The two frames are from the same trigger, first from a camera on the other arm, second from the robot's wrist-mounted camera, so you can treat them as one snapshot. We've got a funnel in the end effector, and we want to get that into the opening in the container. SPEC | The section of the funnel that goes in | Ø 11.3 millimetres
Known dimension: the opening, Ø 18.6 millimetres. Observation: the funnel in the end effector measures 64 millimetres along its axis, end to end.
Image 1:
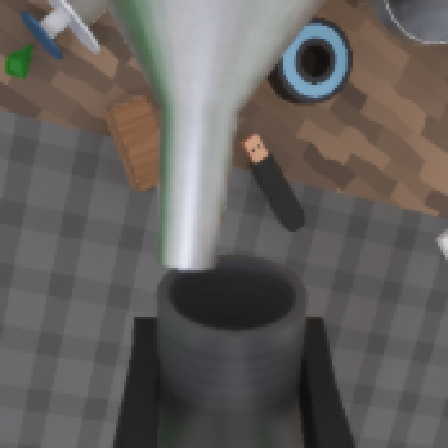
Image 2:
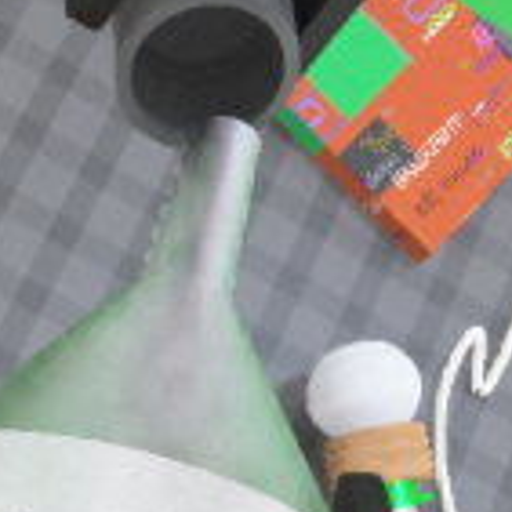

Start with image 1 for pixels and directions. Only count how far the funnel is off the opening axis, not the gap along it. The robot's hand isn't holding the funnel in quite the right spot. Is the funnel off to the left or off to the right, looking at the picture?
It's off to the left.
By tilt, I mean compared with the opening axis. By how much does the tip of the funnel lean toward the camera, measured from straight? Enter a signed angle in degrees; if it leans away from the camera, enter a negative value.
20.9°
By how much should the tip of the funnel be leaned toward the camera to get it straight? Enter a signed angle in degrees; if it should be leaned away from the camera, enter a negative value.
-20.9°
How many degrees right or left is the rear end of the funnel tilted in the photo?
3.9° right.
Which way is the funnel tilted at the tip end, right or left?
Left
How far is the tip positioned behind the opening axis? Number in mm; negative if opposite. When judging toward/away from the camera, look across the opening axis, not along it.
5.1
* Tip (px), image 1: [186, 263]
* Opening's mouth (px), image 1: [232, 293]
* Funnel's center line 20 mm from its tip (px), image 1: [197, 125]
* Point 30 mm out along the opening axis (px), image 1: [240, 91]
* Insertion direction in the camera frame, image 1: [0.00, 0.79, 0.61]
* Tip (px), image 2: [224, 139]
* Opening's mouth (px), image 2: [206, 75]
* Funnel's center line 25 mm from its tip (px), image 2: [178, 314]
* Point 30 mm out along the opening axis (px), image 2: [224, 253]
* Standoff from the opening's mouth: 1.8 mm
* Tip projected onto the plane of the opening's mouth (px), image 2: [223, 130]
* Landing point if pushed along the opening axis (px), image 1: [186, 273]
